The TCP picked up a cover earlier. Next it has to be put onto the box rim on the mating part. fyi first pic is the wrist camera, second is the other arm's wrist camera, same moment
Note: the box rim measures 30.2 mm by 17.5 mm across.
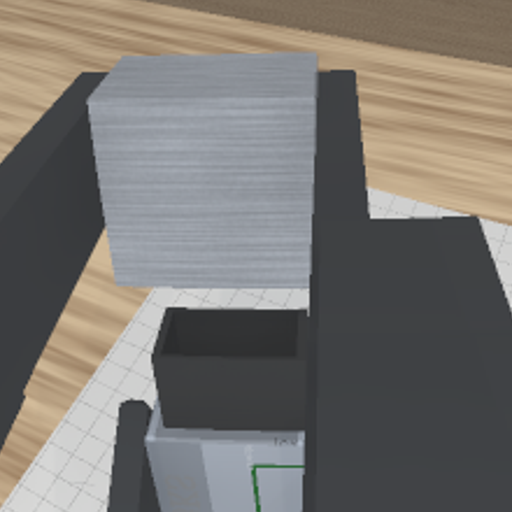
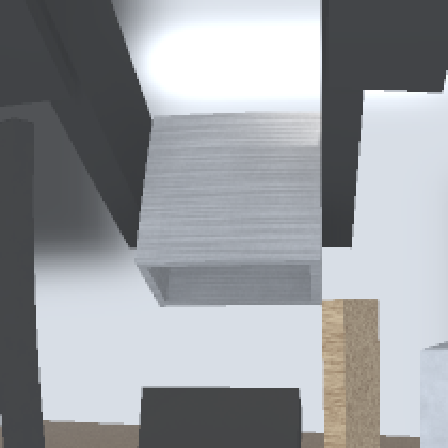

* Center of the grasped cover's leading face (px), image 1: (224, 254)
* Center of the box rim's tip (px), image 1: (231, 333)
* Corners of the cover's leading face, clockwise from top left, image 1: (143, 223), (322, 223), (322, 289), (116, 287)
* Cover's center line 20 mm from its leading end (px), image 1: (215, 156)
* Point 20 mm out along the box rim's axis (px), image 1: (223, 250)
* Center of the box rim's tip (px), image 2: (225, 399)
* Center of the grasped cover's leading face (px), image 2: (233, 284)
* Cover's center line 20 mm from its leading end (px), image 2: (238, 199)
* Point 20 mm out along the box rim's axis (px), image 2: (230, 306)
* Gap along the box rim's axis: 22.5 mm
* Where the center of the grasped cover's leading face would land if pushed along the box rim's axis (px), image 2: (227, 392)
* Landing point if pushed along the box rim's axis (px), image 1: (234, 350)

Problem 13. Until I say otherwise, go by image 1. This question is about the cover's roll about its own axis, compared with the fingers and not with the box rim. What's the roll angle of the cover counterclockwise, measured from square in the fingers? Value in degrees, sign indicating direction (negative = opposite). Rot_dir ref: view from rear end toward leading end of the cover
0.0

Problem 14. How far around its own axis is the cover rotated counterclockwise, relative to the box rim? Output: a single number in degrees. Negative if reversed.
0.0

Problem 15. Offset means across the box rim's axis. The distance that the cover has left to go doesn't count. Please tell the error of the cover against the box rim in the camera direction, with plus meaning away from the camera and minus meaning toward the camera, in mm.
-5.6 mm

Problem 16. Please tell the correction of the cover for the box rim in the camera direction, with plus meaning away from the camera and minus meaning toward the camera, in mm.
+5.6 mm

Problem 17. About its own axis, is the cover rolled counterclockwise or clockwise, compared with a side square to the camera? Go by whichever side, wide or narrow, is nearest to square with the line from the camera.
Clockwise

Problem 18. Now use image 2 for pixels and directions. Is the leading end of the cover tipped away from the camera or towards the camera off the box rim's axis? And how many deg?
0.1 degrees towards
